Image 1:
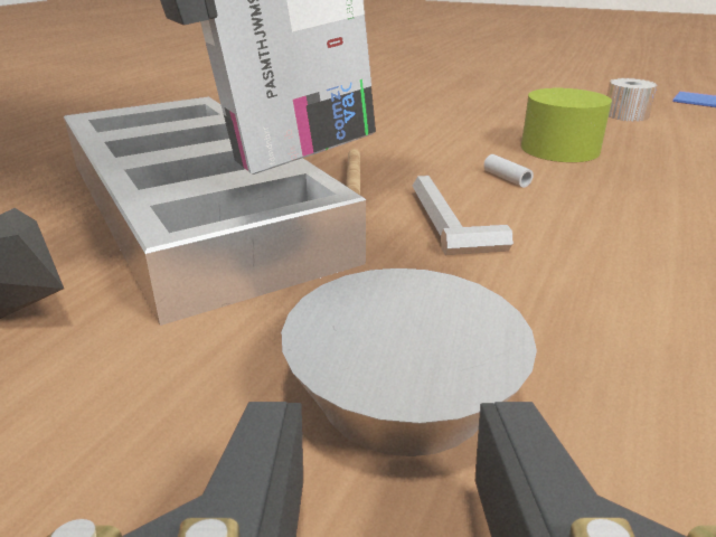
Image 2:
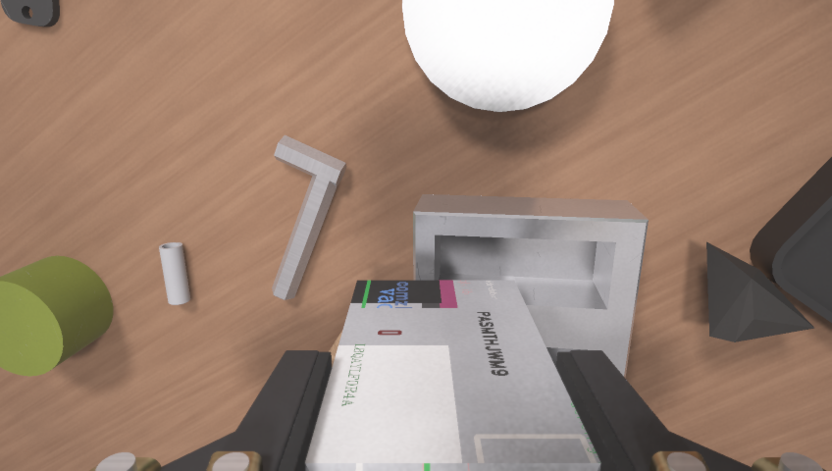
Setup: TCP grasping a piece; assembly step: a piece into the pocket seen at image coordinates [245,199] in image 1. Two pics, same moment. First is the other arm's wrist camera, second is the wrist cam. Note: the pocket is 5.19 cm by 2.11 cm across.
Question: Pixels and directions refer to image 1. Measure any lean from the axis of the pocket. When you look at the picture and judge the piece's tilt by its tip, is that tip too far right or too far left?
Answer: The tip is too far right.
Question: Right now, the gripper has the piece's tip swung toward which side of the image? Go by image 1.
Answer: Right
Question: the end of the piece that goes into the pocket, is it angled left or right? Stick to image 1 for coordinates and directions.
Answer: right
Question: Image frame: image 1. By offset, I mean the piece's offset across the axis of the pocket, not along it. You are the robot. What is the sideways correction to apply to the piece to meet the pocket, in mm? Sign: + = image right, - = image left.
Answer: -20.4 mm
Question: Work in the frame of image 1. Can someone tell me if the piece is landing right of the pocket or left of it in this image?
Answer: It's landing right of it.
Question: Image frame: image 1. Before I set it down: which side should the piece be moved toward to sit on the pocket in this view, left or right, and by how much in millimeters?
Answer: Left, 20.4 millimeters
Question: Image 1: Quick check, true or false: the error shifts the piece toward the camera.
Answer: False
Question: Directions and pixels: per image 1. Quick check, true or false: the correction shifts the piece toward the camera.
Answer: True
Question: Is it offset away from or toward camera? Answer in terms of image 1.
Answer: Away
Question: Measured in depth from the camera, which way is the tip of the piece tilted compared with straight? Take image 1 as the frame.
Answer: Away from the camera
